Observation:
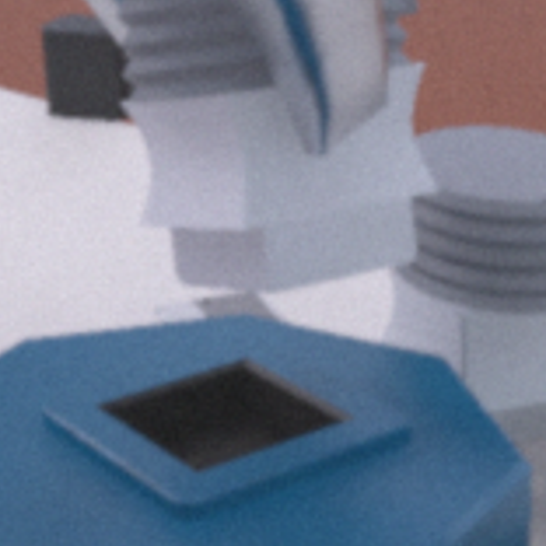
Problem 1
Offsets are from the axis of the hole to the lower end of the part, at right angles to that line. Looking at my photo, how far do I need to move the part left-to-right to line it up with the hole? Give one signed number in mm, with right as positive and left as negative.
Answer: -12.0 mm

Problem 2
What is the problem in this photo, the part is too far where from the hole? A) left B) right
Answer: B

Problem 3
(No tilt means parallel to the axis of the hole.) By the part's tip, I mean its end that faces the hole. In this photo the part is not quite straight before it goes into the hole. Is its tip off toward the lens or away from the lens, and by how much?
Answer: Toward the lens, 13.8°

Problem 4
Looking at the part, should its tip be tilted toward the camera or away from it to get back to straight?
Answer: away

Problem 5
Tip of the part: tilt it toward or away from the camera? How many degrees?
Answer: Away, 13.8°

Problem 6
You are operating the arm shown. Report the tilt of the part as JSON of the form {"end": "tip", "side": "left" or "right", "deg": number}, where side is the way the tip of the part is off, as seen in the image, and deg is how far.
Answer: {"end": "tip", "side": "right", "deg": 5.6}

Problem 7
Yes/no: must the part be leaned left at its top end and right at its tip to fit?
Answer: no

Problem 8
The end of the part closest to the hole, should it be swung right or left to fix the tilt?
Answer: It should be swung left.

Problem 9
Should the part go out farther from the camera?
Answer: No

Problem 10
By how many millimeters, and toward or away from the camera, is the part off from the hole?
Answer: 9.6 mm away from the camera.

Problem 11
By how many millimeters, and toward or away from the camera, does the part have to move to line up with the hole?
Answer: 9.6 mm toward the camera.
